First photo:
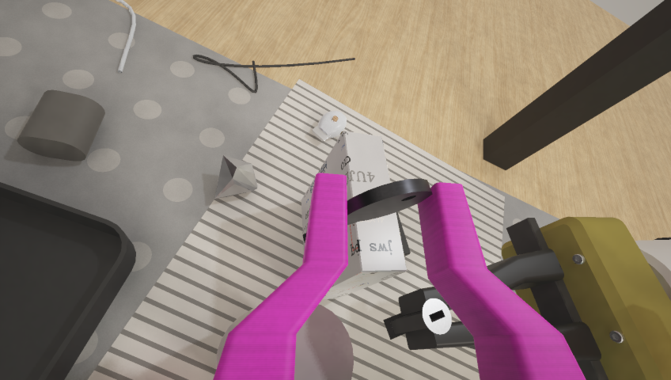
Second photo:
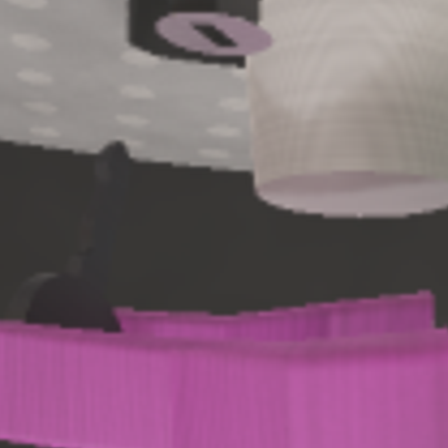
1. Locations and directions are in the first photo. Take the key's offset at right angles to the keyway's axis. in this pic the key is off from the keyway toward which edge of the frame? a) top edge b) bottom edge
a

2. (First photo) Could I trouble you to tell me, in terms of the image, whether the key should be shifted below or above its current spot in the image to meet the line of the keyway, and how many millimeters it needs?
Below, 46 mm

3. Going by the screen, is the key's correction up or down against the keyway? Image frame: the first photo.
The correction is down on the screen.

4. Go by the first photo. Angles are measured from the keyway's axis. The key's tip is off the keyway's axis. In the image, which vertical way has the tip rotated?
Up

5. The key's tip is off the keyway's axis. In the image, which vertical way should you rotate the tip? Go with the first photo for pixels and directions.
Down

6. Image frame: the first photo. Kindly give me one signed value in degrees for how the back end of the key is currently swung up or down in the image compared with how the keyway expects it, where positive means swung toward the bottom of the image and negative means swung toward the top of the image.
+11°

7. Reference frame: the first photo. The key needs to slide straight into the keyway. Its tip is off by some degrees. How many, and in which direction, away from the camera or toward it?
18 degrees, toward the camera.

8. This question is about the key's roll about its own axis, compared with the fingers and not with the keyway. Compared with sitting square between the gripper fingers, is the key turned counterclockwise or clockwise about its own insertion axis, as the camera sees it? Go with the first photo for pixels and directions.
Counterclockwise

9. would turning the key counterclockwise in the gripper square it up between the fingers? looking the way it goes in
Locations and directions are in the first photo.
no

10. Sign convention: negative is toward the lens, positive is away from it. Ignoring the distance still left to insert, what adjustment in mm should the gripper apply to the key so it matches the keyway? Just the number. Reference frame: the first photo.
33

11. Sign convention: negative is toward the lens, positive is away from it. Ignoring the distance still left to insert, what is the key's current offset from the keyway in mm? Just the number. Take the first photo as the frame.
-33

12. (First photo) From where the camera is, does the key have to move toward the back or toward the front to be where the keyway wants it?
back
